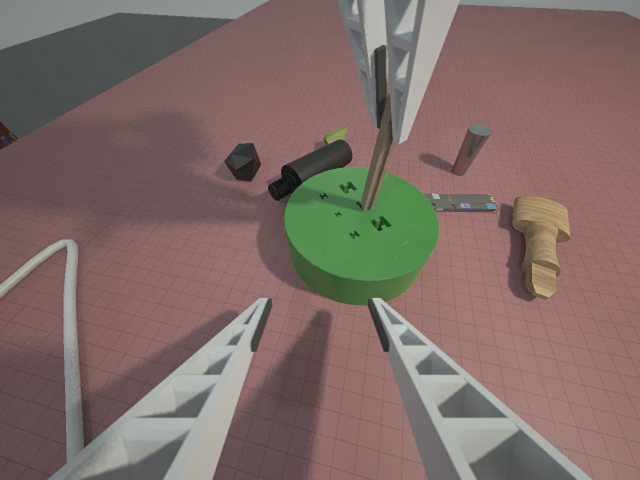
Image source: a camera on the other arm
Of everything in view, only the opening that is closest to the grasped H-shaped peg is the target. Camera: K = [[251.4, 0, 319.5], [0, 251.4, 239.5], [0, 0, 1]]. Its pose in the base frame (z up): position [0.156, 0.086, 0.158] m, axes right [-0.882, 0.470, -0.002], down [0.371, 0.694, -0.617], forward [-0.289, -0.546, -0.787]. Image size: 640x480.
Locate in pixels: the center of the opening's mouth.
(363, 204)
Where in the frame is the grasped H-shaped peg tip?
(367, 205)
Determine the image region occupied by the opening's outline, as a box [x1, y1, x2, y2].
[356, 199, 369, 209]
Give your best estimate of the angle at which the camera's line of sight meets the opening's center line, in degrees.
47 degrees
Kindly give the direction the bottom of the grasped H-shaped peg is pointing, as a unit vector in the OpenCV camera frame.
[-0.03, 0.52, 0.85]
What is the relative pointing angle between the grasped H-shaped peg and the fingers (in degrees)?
15 degrees
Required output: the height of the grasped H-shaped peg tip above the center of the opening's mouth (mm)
2.3 mm
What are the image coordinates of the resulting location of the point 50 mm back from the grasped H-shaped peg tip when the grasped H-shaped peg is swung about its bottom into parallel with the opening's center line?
(380, 137)
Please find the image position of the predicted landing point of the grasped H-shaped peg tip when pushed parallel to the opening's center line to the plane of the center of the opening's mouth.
(366, 207)
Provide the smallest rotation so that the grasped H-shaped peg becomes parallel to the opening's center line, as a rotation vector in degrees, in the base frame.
[7, -2, 0]
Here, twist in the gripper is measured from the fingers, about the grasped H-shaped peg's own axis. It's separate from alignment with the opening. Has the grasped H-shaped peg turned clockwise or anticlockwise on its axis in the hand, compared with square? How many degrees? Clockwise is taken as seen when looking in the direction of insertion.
Unclear from this view: probably between 42 degrees clockwise and 8 degrees clockwise. A closer look or another angle would help.
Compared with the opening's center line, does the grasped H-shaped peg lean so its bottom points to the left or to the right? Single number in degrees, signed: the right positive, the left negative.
-3
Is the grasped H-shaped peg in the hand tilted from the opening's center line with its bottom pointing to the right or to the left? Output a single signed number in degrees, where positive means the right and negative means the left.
-3
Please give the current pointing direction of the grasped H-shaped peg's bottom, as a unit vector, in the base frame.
[-0.03, -0.12, -0.99]
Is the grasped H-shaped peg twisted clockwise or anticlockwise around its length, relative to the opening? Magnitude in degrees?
Can't tell exactly from this view: probably between 35 degrees clockwise and 2 degrees clockwise. A closer look or another angle would help.
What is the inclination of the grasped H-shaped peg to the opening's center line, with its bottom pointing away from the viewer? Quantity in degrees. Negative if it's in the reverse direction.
6
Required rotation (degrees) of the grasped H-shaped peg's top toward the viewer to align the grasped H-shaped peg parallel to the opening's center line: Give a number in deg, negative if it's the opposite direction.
-6
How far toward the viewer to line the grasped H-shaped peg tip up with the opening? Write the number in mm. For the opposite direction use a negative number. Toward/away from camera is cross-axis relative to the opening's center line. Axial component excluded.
-3.2
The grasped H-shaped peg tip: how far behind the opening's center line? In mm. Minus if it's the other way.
-3.2
